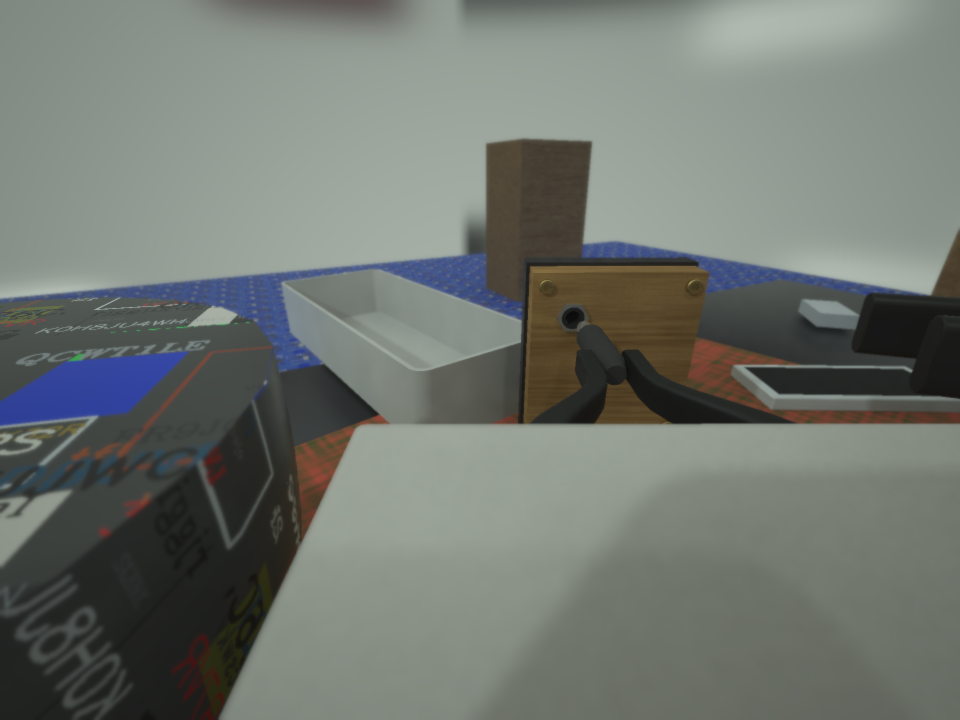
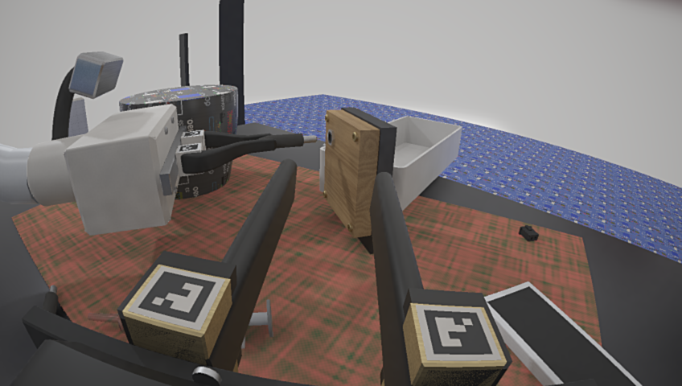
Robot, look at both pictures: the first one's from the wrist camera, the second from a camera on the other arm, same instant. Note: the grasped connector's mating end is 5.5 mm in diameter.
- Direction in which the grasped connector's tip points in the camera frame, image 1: [0.00, -0.40, 0.92]
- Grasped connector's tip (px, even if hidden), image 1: (583, 327)
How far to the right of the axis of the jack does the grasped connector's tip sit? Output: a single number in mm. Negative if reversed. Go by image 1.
1.8
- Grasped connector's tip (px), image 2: (316, 138)
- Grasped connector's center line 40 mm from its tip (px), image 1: (612, 371)
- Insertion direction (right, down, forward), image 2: [0.94, -0.10, 0.33]
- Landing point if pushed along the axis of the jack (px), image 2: (330, 138)
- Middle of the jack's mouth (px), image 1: (573, 318)
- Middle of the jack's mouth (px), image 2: (329, 137)
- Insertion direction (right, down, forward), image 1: [0.00, -0.40, 0.92]
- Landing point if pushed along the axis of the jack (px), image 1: (577, 318)
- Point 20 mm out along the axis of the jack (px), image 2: (304, 139)
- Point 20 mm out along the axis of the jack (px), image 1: (583, 335)
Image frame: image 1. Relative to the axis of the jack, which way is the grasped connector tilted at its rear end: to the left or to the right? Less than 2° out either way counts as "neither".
neither
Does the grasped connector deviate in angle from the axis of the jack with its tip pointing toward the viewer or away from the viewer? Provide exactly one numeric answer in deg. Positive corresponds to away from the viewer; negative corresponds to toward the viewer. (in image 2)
0
